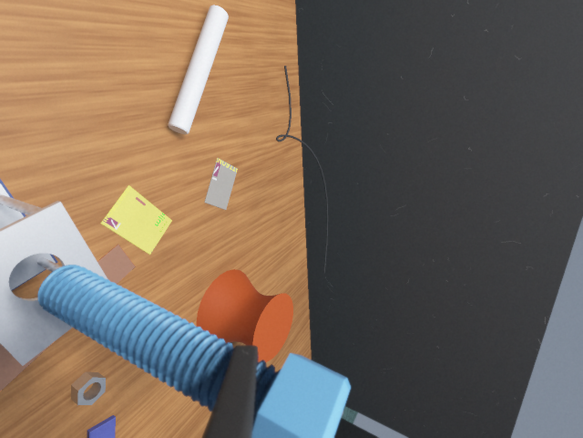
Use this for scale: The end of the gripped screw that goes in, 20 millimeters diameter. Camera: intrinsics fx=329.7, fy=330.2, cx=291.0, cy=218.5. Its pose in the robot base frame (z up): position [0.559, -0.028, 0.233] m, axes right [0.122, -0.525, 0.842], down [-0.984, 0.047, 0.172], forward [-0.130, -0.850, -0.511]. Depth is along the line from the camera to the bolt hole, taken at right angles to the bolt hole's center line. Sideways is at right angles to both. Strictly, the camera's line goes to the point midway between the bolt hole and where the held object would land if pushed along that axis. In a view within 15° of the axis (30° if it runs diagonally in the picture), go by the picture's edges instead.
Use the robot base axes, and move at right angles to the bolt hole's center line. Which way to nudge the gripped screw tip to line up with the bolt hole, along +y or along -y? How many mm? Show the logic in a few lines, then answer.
Move down in the image ≈ 1.1 mm, along [-0.75, 0.66, 0.00]
Move farther from the camera ≈ 1.1 mm, along [-0.66, -0.75, 0.00]
y: 1.1 × 0.66 + 1.1 × -0.75 = -0.1 mm
Answer: 0.1 mm -y

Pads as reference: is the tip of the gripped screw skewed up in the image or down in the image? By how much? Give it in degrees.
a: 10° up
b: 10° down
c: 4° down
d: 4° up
a

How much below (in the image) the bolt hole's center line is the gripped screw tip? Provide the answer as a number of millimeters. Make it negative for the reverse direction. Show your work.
Tip at x=63, y=287, bolt hole at x=39, y=276
Gap along the axis ≈ 21.1 mm
Pushed straight in, it lands at x=38, y=273
Its miss has a component of 3.0 px up in the image
Scale that way ≈ 2.72 px/mm
Offset = 3.0 / 2.72 = 1.1 mm
Answer: -1.1

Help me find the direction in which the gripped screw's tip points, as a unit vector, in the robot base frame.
[0.15, 0.17, -0.97]

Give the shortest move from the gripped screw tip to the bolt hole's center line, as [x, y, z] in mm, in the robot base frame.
[-1.6, -0.1, 0.0]

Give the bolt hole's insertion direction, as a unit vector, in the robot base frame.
[0.00, 0.00, -1.00]

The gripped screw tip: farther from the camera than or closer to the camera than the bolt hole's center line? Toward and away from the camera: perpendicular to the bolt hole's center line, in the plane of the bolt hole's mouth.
Closer

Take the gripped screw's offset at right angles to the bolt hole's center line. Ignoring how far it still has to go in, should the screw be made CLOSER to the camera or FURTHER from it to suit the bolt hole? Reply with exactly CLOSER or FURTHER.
FURTHER

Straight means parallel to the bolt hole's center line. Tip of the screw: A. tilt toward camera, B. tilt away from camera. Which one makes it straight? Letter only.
B
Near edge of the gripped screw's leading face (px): x=46, y=277
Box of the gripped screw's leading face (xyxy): [38, 265, 85, 309]
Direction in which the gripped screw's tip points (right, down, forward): [-0.89, -0.30, 0.33]
